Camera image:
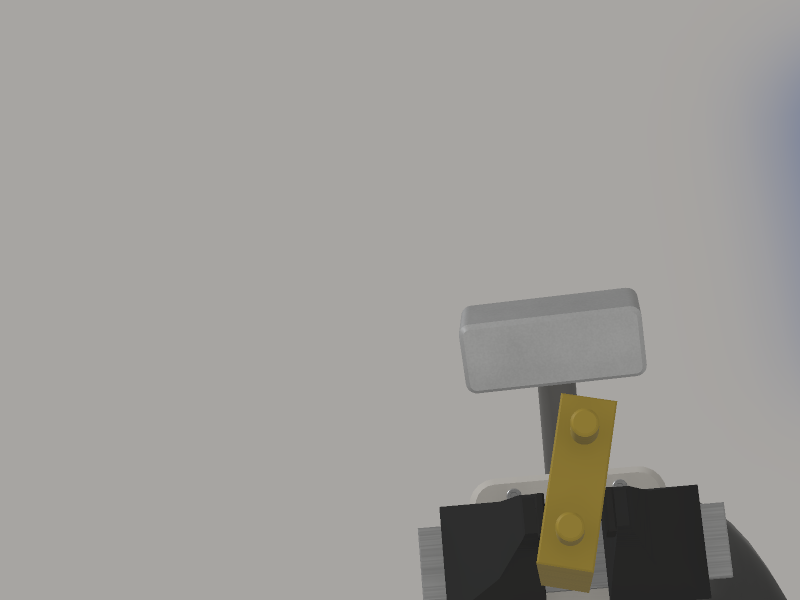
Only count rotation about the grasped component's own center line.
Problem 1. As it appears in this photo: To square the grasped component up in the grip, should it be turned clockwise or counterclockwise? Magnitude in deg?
counterclockwise, 14°
